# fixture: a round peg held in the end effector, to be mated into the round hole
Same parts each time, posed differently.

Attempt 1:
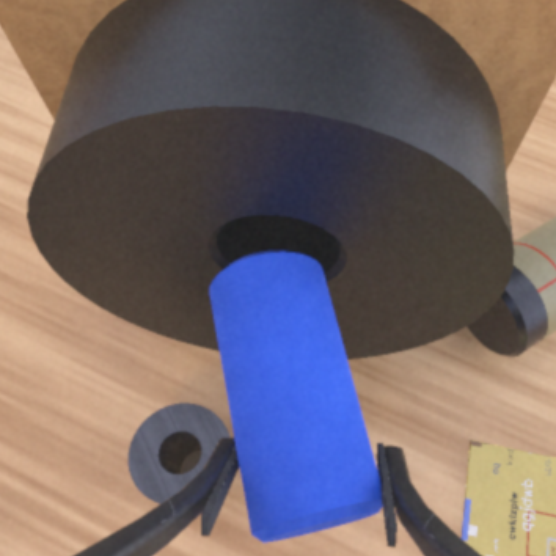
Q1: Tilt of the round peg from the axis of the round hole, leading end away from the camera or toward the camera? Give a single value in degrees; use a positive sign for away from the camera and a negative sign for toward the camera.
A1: 3
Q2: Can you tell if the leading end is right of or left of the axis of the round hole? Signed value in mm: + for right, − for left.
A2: -2.5
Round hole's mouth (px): (278, 256)
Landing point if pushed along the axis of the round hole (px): (267, 264)
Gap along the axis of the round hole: 4.3 mm

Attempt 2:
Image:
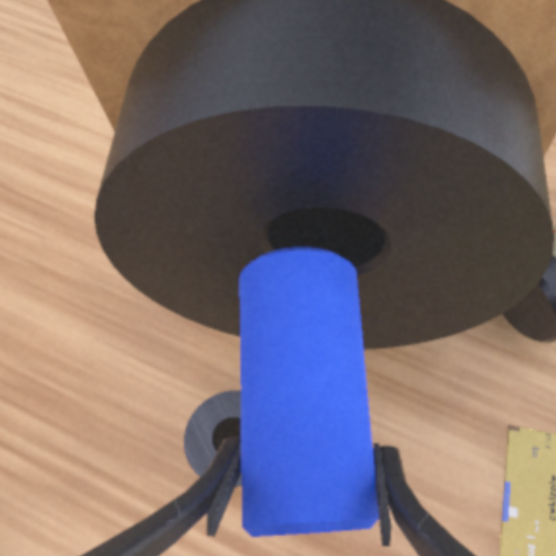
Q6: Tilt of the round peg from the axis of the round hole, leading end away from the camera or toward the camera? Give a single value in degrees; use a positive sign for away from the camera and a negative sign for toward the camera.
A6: -2
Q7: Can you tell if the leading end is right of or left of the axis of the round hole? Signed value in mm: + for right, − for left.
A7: -6.7
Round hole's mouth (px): (325, 246)
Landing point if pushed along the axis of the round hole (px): (301, 239)
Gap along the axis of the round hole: 10.0 mm

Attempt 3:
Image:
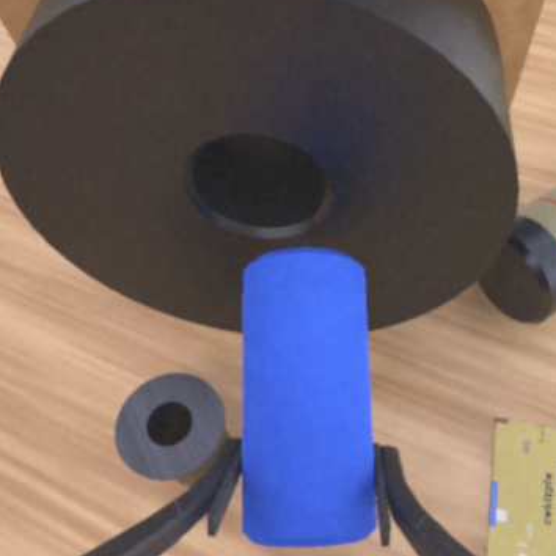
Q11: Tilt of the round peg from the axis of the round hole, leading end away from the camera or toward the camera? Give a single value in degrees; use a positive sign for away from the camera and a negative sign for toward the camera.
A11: -13
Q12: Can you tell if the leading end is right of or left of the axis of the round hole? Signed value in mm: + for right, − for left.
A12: 13.1
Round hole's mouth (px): (258, 192)
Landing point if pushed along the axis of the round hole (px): (307, 227)
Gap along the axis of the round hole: 12.4 mm

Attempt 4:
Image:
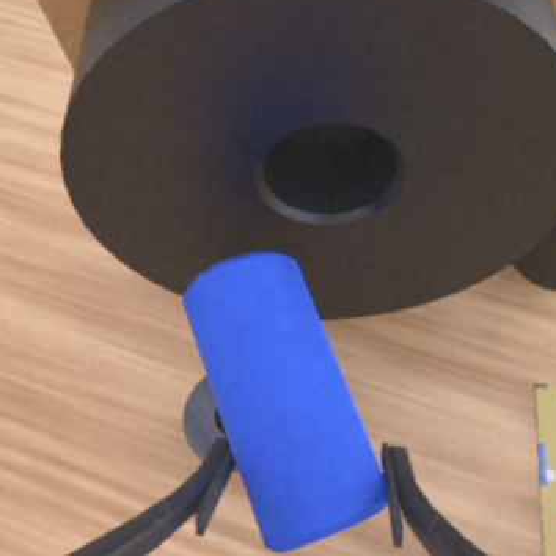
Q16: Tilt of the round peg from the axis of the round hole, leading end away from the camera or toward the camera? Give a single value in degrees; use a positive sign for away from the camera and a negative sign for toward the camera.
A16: -7
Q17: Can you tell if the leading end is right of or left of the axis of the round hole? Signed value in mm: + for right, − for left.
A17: -22.4
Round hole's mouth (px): (330, 180)
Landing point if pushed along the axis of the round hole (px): (240, 221)
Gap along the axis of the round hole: 17.5 mm

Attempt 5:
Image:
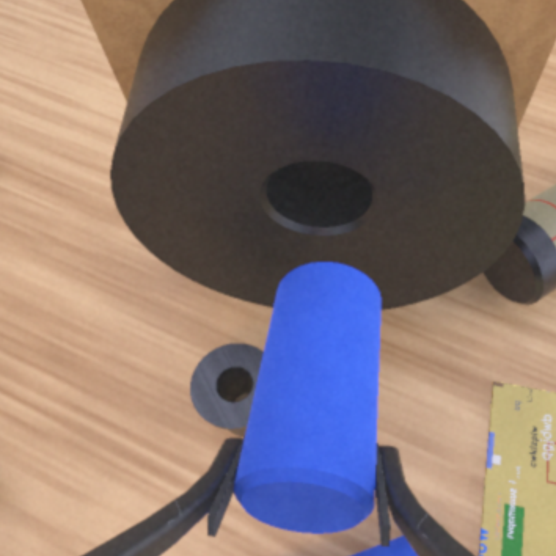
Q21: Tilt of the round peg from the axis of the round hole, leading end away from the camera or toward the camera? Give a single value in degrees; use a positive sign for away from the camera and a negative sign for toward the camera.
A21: 18
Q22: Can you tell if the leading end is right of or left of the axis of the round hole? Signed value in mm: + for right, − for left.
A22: 4.8
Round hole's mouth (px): (318, 201)
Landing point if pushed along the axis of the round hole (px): (334, 214)
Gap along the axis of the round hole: 28.8 mm

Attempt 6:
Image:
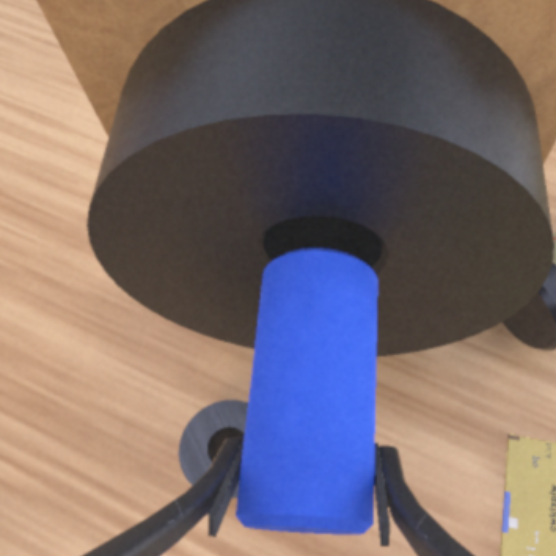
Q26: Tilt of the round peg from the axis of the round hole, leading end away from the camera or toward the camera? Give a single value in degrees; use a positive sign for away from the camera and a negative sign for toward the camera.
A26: 0
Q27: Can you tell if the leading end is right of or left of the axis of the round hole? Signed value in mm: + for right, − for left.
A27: 0.0
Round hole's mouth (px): (322, 255)
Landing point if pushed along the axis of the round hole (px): (322, 255)
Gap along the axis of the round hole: 5.9 mm

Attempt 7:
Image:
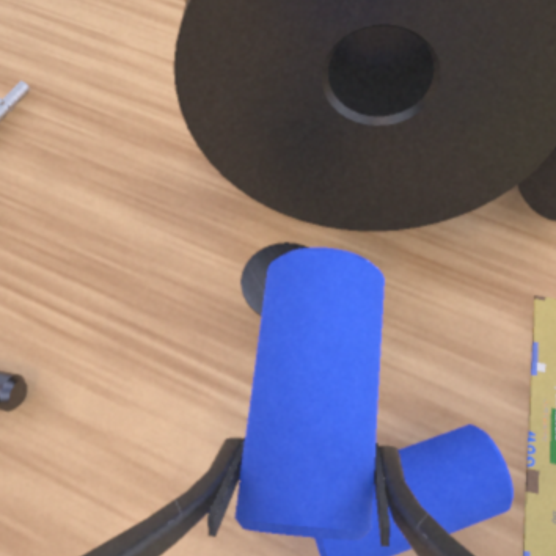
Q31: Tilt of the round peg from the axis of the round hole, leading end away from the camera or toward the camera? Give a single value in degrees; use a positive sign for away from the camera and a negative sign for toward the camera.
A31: -6
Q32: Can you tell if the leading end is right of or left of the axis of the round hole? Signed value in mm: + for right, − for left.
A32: -12.8
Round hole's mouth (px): (380, 79)
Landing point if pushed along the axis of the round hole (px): (338, 88)
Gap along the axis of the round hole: 65.5 mm

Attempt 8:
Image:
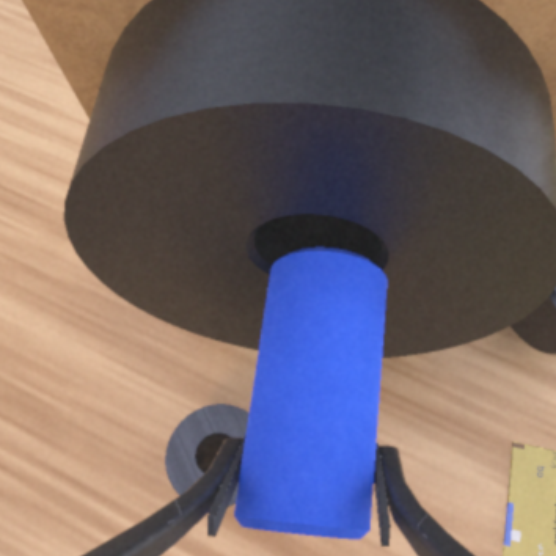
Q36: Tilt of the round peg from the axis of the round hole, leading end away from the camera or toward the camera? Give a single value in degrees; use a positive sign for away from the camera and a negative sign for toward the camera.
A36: -2
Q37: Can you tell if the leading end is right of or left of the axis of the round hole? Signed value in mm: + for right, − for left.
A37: 3.5
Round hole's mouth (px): (317, 255)
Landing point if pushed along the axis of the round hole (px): (329, 267)
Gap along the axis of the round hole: 1.4 mm
